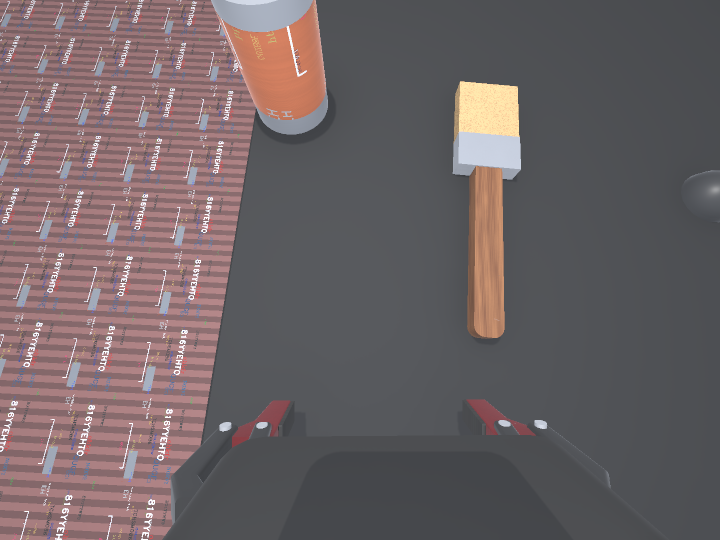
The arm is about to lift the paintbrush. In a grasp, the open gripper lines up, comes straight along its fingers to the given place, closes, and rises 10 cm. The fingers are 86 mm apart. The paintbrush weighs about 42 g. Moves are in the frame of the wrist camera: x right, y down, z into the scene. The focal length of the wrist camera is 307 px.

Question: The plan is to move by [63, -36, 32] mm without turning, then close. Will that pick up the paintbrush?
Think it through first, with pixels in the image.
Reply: Open fingertips: [408, 329] and [546, 328]
Their height above the table: 4 mm
Way in: clear.
The fingers overlap it by 9 mm from their tips.
Width at the pads: 17 mm
Once gripped, the pads press on it about 5° from head-on.
Weight: about 42 g
Center of mass: [485, 176]
The pads can hold that.
Answer: Yes

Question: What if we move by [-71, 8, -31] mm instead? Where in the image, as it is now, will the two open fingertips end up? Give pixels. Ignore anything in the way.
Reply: [105, 464] and [314, 462]

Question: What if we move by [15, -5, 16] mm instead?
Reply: [326, 389] and [478, 388]

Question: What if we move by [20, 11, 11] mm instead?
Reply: [336, 422] and [493, 420]

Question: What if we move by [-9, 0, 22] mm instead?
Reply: [286, 393] and [434, 392]
